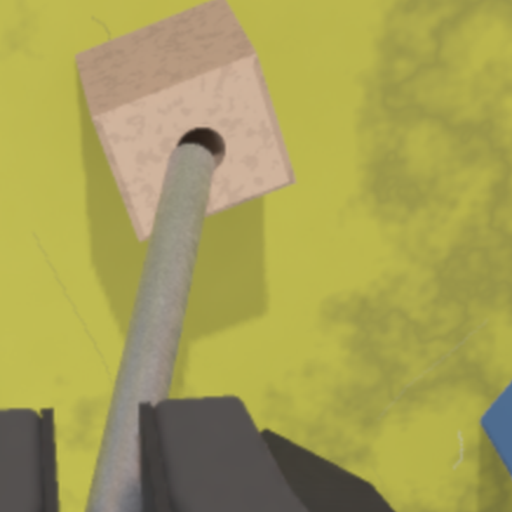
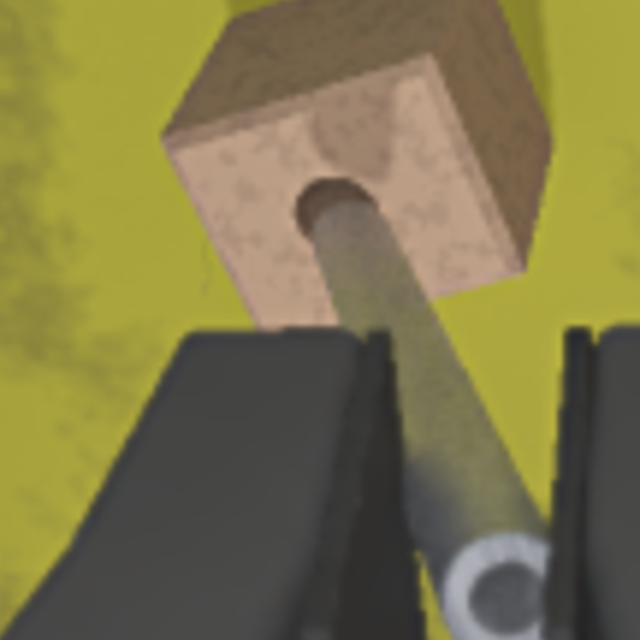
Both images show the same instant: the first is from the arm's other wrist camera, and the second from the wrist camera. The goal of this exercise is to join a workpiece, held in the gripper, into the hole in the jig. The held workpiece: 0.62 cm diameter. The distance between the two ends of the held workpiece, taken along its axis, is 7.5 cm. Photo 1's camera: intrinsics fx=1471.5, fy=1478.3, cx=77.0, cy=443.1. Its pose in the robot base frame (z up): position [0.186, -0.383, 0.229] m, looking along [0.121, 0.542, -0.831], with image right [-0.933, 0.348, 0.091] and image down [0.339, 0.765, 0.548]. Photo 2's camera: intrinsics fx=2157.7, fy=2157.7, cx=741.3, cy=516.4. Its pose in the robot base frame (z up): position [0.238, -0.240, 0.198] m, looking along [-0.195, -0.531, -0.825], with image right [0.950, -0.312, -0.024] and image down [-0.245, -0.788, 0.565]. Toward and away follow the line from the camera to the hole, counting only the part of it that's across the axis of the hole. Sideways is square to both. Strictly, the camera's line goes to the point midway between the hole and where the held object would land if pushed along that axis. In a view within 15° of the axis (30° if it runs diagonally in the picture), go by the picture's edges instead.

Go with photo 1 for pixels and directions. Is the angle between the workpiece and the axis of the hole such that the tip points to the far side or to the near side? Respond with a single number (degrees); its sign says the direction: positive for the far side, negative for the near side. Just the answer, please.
-7
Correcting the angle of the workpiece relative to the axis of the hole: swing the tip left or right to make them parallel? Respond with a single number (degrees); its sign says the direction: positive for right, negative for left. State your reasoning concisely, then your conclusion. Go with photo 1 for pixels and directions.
Tip at (191, 163)
50 mm back along its center line: (129, 445)
If it were straight, that would be at (267, 355)
The difference has a component of 165.1 px left
At about 9.53 px/mm, that's 165.1 / 9.53 = 17.3 mm
Its rear end leans asin(17.3 / 50) = 20° that way, so its tip points right
So: -20
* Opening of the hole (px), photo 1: (200, 151)
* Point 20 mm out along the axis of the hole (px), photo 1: (227, 214)
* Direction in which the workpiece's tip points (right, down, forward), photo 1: [0.19, -0.73, 0.66]
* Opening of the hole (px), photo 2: (337, 216)
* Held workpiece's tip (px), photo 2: (352, 240)
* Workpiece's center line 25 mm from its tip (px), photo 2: (388, 322)
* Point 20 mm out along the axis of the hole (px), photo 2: (287, 344)
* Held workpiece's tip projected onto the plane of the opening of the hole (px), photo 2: (361, 217)
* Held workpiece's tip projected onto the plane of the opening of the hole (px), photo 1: (186, 152)
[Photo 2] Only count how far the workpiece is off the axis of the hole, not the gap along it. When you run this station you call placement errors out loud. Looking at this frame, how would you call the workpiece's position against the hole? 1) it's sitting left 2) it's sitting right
2
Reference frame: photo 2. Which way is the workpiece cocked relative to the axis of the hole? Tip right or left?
Left
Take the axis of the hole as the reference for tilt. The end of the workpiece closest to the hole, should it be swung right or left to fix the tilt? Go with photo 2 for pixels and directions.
It should be swung right.
